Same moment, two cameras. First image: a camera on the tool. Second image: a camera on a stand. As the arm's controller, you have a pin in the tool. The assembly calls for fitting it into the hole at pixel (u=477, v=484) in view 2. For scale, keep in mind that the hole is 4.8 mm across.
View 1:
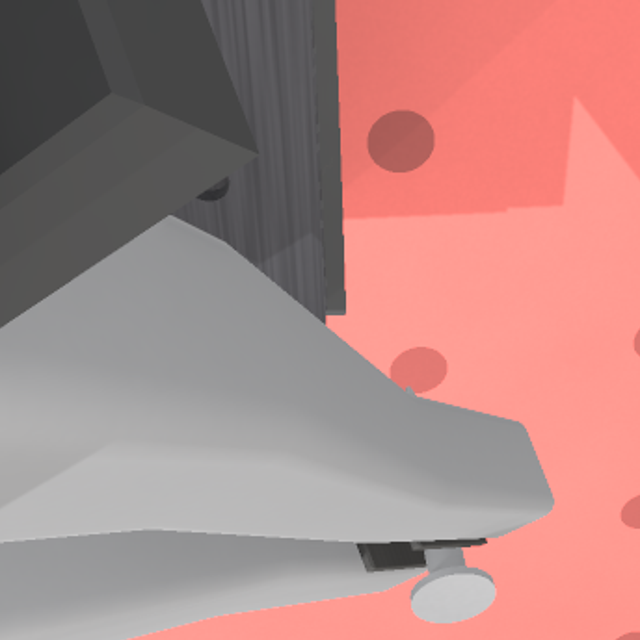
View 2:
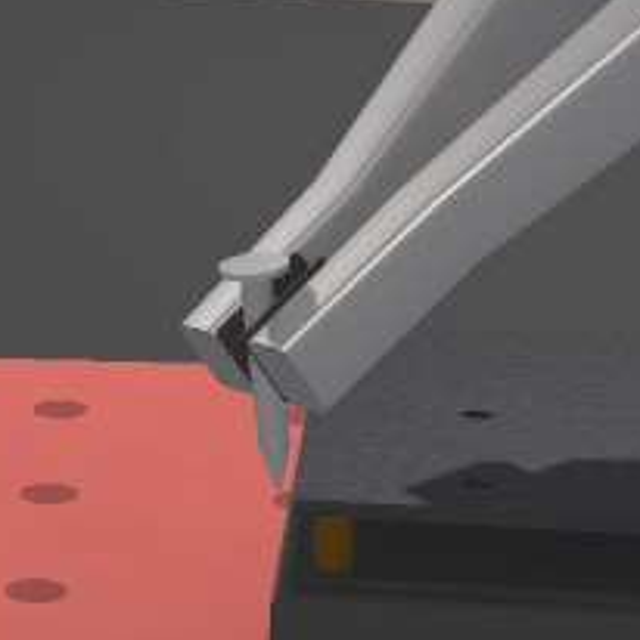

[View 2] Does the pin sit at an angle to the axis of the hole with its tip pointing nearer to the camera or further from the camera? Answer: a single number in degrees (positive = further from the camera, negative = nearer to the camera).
6
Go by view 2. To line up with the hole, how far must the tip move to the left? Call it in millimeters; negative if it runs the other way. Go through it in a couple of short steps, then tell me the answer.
Tip at (279, 490), hole at (477, 484)
Gap along the axis ≈ 3.9 mm
Pushed straight in, it lands at (278, 518)
Its miss has a component of 197.7 px to the left
Scale that way ≈ 7.46 px/mm
Offset = 197.7 / 7.46 = 26.5 mm
Answer: -26.5
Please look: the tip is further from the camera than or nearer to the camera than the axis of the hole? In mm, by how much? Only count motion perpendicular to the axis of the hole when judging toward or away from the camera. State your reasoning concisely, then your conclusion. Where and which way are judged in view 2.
View 2: tip at (279, 490), hole at (477, 484)
View 1: tip at (408, 388), hole at (207, 181)
Let g be the gap along the axis, d the offset away from view 2's camera, and s the offset to the right in view 2
s ≈ -26.5 mm
In view 2 it looks -2.2 mm out along the axis: 0.96 g + 0.27 d + 0.01 s = -2.2
In view 1 it looks 26.5 mm across the axis (right is positive): -0.98 d - 0.22 s = 26.5
Solving: g = 3.9 mm, d = -21.1 mm
Answer: nearer, 21.1 mm
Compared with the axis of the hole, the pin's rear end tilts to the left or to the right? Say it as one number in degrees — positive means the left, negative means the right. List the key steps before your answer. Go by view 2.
Tip at (279, 490)
30 mm back along its center line: (255, 274)
If it were straight, that would be at (286, 268)
The difference has a component of 29.8 px to the left
At about 7.67 px/mm, that's 29.8 / 7.67 = 3.9 mm
Its rear end leans asin(3.9 / 30) = 7° that way, so its tip points to the right
Answer: 7
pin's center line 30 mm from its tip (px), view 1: (451, 587)
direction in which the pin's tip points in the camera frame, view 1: [-0.19, -0.78, 0.60]
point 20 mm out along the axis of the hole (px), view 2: (482, 342)
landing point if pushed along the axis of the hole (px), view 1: (406, 368)
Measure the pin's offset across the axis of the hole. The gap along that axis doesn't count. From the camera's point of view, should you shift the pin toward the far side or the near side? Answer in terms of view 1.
The near side
